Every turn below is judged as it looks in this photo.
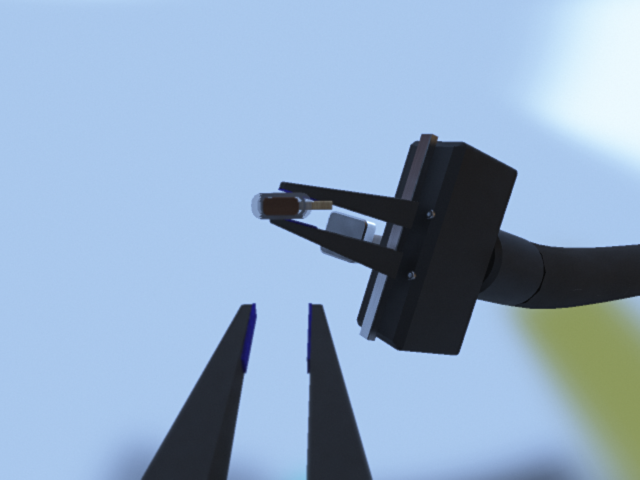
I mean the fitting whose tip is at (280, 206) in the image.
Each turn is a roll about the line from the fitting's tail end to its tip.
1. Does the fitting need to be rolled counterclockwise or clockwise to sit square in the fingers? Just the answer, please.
Clockwise

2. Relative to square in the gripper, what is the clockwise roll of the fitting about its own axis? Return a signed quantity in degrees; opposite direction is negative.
-17
